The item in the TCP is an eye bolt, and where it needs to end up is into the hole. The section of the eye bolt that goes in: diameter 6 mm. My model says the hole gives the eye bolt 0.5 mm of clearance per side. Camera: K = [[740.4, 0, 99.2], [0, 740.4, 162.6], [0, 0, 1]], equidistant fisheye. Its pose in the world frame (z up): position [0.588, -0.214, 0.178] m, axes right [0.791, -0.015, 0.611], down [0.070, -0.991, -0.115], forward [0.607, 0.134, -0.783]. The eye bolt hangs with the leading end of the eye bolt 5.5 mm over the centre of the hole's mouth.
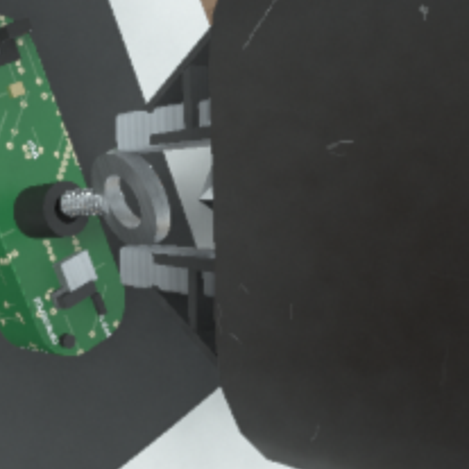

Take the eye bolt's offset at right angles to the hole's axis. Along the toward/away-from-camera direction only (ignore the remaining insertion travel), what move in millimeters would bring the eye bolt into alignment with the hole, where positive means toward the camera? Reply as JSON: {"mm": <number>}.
{"mm": -2.4}

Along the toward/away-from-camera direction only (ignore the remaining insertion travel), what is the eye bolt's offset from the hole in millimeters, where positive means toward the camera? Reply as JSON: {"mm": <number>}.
{"mm": 2.4}

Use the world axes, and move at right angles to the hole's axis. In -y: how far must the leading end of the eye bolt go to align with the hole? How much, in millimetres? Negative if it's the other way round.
0.8

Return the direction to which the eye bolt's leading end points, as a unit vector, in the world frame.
[0.14, 0.04, -0.99]

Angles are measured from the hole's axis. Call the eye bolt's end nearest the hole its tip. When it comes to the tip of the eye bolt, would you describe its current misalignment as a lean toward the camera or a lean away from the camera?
Away

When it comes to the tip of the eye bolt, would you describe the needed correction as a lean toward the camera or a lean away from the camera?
Toward

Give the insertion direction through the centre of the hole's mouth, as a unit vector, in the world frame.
[0.00, 0.00, -1.00]
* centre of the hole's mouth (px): (67, 208)
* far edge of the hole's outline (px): (79, 207)
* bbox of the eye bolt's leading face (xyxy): [60, 190, 83, 215]
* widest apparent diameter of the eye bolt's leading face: 26 px
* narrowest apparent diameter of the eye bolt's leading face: 23 px
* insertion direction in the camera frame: [-0.61, 0.11, 0.78]
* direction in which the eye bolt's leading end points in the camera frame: [-0.49, 0.08, 0.87]
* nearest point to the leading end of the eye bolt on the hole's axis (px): (81, 207)
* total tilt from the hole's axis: 8°
